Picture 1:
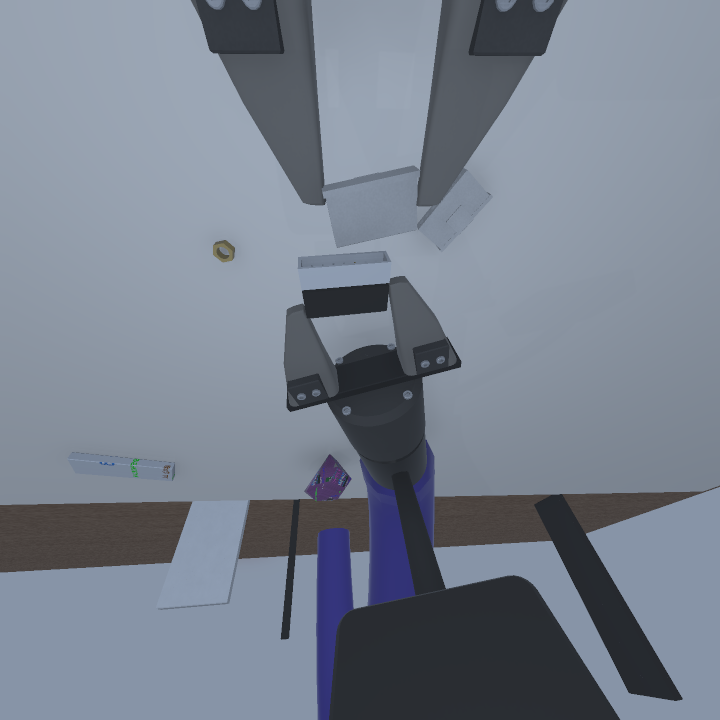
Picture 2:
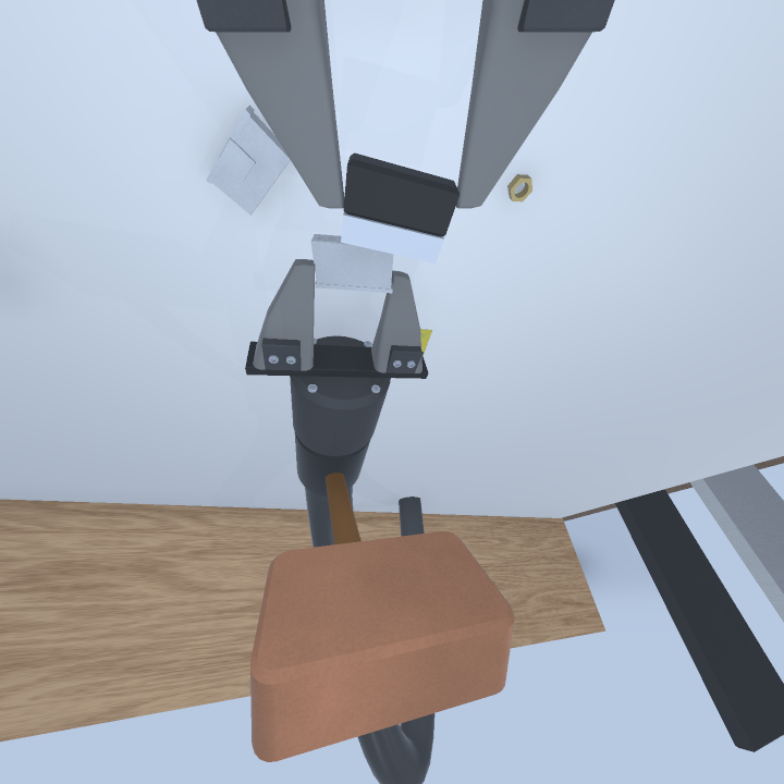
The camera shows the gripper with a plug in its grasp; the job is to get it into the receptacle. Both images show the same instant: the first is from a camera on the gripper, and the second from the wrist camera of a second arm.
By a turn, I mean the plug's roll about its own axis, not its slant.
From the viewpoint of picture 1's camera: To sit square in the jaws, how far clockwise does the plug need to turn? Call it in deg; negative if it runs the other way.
11
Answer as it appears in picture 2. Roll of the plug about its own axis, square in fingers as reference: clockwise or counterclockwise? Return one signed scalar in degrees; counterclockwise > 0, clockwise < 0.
-11
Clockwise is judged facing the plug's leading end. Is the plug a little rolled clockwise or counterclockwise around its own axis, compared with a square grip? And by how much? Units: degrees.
Clockwise, 11 degrees
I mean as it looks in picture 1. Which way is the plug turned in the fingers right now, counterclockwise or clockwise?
Counterclockwise
